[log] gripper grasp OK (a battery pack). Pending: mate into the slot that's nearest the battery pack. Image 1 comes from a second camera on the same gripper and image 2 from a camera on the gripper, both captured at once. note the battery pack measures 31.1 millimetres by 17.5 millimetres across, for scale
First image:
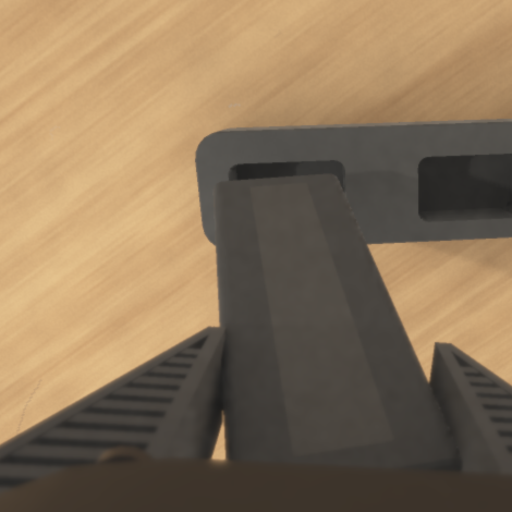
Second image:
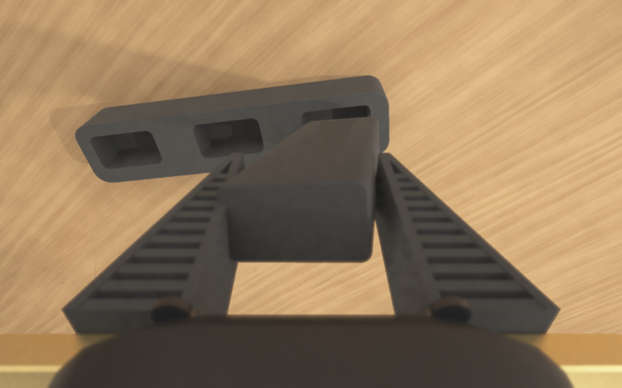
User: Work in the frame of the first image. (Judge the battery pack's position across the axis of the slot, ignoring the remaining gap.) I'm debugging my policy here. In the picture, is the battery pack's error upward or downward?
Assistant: Downward

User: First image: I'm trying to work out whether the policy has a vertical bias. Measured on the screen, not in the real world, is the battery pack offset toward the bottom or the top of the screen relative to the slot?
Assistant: Bottom

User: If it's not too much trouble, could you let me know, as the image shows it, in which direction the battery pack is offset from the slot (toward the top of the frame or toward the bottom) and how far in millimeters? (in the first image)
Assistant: Toward the bottom of the frame, 1.1 mm

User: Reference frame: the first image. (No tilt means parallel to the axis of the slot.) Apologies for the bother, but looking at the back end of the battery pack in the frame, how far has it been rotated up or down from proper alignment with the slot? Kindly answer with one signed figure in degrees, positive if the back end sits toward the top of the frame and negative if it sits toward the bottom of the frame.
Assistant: -16.9°

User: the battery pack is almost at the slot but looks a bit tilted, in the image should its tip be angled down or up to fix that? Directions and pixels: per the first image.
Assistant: its tip should be angled down.

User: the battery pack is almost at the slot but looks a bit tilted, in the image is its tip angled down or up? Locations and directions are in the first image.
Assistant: its tip is angled up.

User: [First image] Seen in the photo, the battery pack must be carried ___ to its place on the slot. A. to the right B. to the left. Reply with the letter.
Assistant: A

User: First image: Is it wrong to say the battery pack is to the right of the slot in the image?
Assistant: Yes

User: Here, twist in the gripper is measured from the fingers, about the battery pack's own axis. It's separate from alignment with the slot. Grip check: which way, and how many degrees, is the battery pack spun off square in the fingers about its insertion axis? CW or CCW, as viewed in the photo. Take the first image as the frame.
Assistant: CCW 5.7°

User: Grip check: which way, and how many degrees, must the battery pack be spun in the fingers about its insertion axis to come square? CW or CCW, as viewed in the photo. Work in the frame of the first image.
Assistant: CW 5.7°

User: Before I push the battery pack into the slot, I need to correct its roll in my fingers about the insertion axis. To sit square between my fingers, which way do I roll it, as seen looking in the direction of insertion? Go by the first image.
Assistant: Clockwise

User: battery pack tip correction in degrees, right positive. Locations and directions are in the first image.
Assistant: 8.1
